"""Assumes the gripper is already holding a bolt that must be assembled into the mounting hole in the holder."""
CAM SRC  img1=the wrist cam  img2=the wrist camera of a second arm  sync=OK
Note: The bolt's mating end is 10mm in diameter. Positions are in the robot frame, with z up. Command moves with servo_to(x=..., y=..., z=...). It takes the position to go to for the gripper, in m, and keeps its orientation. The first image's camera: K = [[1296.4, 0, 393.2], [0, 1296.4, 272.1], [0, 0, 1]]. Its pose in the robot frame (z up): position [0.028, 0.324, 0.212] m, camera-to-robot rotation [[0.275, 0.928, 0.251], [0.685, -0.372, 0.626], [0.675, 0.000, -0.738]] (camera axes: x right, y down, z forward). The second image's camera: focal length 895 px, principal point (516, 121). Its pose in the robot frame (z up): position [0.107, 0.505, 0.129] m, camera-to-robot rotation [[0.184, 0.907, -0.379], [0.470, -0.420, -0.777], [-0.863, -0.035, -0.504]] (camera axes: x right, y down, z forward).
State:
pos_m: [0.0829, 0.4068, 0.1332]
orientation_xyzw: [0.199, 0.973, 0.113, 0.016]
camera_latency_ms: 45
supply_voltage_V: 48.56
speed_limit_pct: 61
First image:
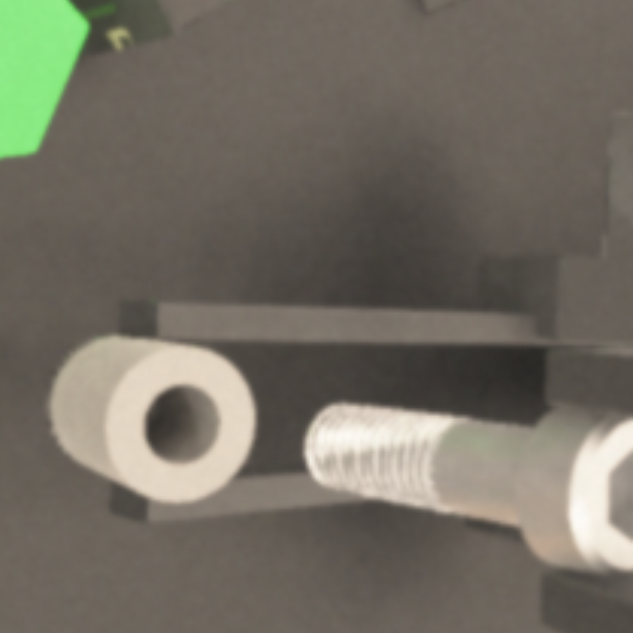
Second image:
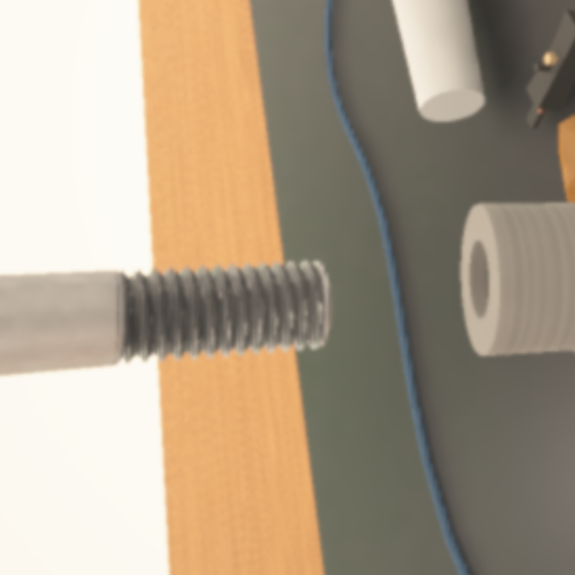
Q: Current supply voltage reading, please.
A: 48.56 V
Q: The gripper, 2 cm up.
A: servo_to(x=0.0829, y=0.4068, z=0.1532)
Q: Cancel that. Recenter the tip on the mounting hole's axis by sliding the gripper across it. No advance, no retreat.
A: servo_to(x=0.0782, y=0.3970, z=0.1307)
